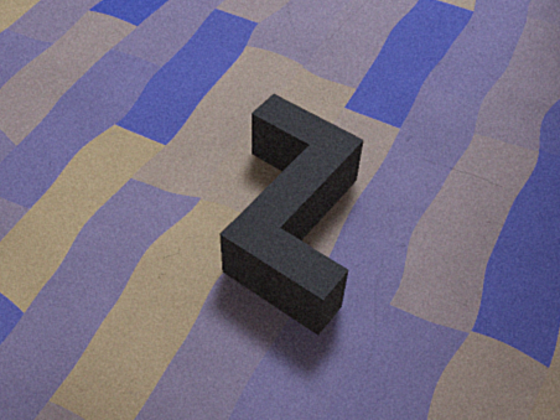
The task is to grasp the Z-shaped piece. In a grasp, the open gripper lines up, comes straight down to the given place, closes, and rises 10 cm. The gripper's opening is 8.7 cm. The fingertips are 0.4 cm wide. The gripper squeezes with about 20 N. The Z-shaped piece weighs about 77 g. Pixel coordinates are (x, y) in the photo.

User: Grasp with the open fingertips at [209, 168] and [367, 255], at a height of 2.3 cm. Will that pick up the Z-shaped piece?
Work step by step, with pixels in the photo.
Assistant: Way in: clear.
The fingers overlap it by 0.7 cm from their tips.
Width at the pads: 1.7 cm
Once gripped, the pads press on it head-on.
Weight: about 77 g
Center of mass: [294, 204], 1.1 cm horizontally from the middle of where it's gripped
The pads can hold that.
Answer: Yes
